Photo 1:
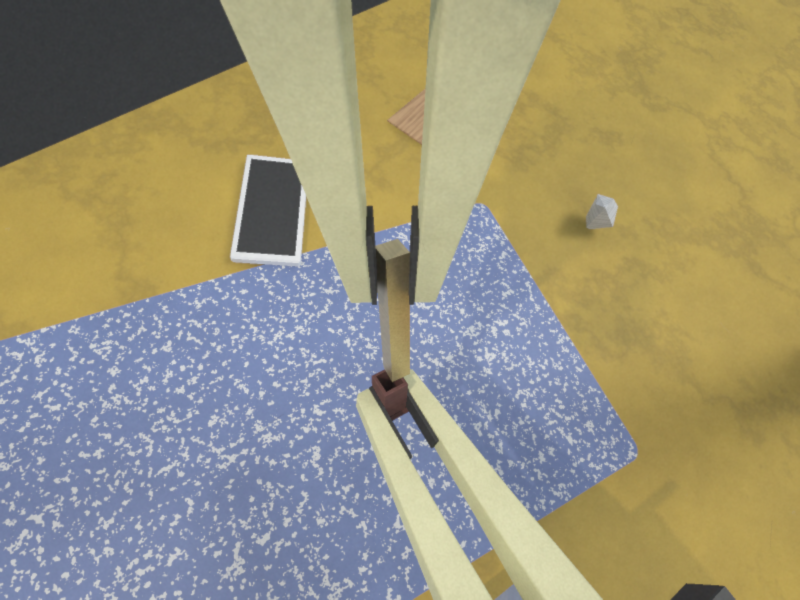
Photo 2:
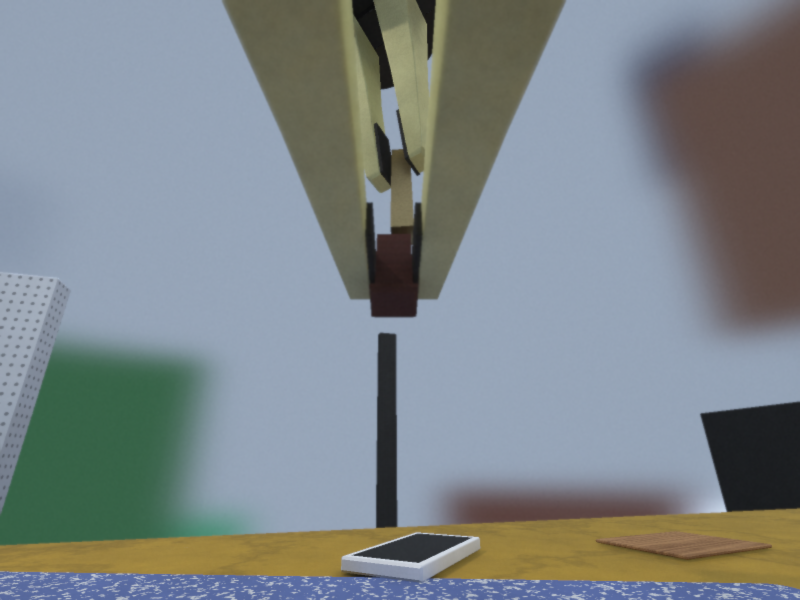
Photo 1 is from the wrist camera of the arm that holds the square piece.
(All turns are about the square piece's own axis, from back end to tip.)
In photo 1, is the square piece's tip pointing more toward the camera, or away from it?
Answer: Away
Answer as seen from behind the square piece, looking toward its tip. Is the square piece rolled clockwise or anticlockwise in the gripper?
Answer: Anticlockwise
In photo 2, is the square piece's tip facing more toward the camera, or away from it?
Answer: Toward
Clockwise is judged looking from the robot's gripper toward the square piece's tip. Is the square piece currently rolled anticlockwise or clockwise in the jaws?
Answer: Anticlockwise
